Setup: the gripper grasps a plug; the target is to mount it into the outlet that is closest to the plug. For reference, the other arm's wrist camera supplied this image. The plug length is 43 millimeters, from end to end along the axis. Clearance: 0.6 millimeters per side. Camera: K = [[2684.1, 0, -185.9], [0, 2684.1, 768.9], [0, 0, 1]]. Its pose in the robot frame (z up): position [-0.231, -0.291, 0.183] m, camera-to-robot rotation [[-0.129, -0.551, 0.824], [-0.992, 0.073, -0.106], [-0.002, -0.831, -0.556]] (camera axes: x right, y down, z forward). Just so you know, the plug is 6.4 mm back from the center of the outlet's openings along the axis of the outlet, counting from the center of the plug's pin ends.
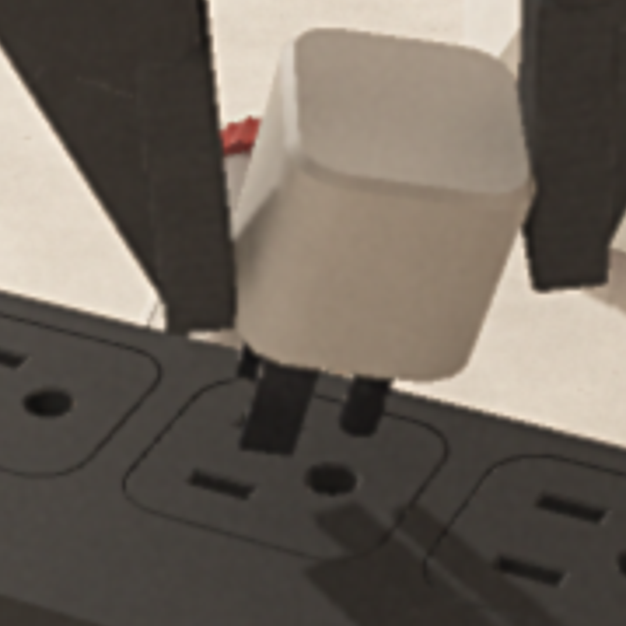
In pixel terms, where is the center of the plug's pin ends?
[306, 420]

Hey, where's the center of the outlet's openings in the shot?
[285, 466]

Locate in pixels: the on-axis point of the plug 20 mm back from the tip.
[350, 284]

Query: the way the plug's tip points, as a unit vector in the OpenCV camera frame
[-0.11, 0.65, 0.75]

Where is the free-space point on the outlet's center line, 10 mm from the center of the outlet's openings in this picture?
[287, 394]

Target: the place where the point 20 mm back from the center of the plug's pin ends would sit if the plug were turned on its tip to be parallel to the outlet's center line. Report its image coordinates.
[311, 270]

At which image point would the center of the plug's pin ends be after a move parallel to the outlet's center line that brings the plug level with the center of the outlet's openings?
[304, 465]

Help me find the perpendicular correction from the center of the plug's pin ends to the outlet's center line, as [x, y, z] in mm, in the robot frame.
[0.5, 2.1, -0.2]

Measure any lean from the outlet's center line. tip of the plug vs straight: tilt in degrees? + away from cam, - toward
+6°

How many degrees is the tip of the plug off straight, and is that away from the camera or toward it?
6°, away from the camera

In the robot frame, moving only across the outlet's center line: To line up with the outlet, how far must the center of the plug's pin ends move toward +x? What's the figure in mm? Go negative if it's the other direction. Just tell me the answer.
0

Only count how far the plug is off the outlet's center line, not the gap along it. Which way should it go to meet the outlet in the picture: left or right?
Left

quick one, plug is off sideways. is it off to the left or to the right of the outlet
to the right

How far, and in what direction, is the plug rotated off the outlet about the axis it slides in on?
28 degrees counterclockwise

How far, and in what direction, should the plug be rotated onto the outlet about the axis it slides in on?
28 degrees clockwise

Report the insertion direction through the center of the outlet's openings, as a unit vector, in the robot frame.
[0.12, -0.11, -0.99]

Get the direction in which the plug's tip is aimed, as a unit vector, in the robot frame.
[0.28, 0.07, -0.96]

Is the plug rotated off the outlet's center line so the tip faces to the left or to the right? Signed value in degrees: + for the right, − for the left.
-12

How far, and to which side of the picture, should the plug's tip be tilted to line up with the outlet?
12° to the right
